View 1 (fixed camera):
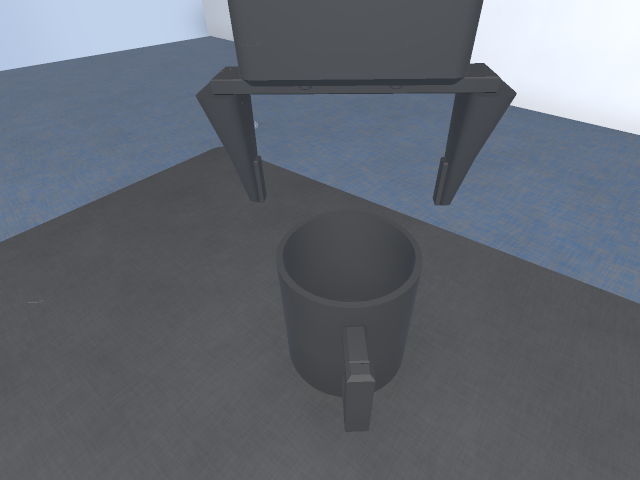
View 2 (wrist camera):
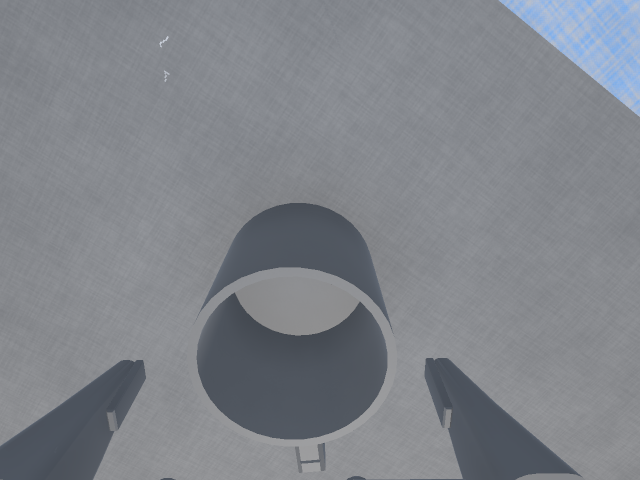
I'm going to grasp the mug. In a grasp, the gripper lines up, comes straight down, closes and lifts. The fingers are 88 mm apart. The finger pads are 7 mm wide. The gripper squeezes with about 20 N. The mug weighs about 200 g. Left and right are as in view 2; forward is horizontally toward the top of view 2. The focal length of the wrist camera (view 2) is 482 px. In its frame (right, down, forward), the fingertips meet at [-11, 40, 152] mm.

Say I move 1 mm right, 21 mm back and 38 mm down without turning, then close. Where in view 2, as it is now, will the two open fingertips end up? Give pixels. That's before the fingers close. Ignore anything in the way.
[185, 357] and [403, 355]

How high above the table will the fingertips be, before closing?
67 mm

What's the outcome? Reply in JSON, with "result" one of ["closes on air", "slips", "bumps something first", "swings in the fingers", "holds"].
{"result": "holds"}
